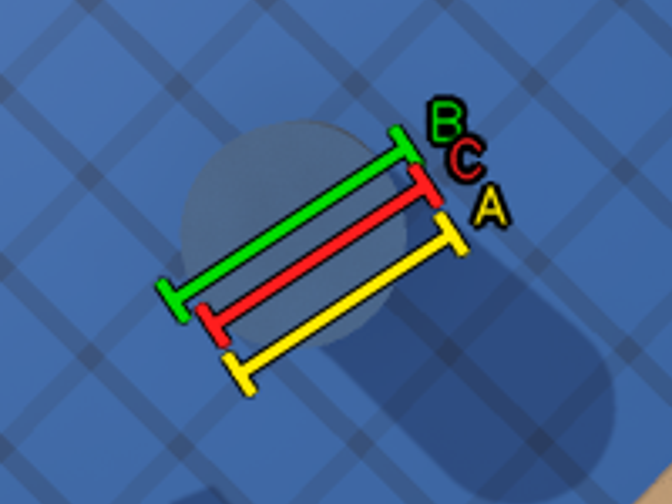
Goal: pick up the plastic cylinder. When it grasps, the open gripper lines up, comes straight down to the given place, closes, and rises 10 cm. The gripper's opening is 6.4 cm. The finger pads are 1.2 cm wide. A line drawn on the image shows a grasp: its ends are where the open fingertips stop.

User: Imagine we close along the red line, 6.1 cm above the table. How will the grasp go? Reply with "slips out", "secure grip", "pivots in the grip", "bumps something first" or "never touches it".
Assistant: secure grip
